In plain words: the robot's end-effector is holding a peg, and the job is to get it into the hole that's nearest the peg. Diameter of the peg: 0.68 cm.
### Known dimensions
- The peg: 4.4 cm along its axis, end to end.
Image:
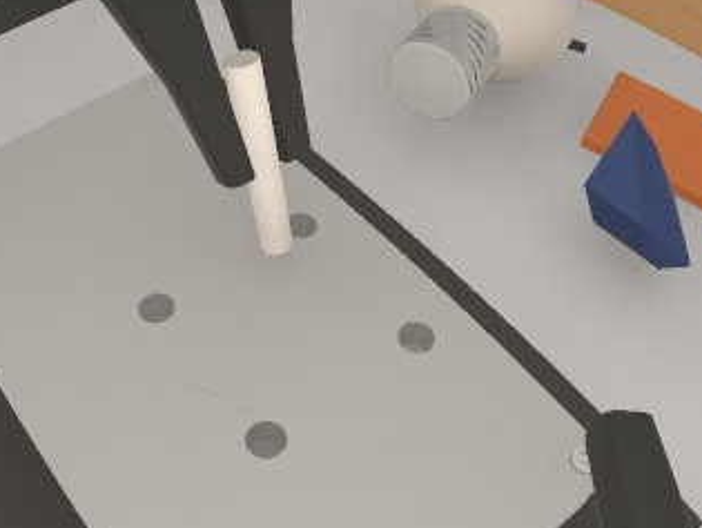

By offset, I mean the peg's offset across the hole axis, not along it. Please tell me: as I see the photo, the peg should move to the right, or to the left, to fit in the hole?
To the right
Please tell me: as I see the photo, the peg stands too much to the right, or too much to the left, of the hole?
Too much to the left
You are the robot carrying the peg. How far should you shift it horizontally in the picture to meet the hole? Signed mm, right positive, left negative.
+5.0 mm
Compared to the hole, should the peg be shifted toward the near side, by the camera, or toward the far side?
Toward the far side, 7.9 mm.
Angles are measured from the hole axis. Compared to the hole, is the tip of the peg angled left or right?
Right.
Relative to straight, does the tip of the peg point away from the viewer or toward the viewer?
toward
